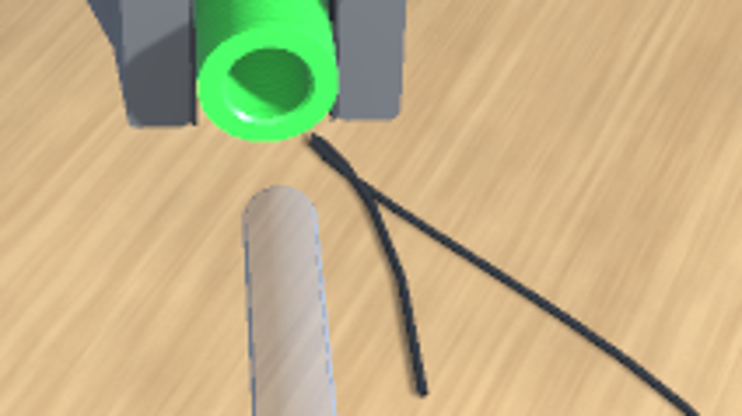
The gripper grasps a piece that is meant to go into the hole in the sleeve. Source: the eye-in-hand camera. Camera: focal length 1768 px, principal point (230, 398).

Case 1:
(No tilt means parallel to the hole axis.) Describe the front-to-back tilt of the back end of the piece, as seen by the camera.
Leaning toward the camera
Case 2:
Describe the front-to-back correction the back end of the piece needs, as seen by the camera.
Leaning away from the camera
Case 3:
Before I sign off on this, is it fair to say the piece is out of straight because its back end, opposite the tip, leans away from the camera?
No
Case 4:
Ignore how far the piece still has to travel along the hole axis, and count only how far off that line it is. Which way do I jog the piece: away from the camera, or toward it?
toward
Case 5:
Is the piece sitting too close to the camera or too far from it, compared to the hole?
Too far
